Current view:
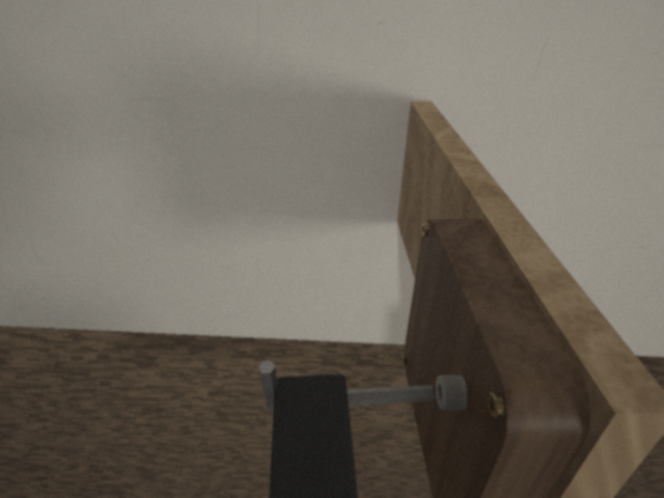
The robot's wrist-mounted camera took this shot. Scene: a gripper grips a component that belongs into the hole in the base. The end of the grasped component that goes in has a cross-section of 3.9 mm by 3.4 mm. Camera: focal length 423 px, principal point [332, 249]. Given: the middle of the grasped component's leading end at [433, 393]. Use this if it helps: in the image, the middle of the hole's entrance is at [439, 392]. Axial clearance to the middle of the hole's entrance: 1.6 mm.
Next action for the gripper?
Turn the component 3.9 deg counterclockwise, as seen from its back end. Then guide it straight in.
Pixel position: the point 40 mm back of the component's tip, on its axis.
[277, 401]
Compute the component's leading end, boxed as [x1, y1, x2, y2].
[431, 385, 435, 400]
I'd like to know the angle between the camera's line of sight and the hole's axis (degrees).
74.9 deg
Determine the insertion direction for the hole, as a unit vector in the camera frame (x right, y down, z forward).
[1.00, -0.01, 0.03]
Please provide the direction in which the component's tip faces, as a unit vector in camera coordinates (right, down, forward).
[1.00, -0.04, 0.02]
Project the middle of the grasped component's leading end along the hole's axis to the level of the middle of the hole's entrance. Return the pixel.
[439, 392]
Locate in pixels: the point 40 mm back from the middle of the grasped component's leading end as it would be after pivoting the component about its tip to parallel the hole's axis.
[276, 396]
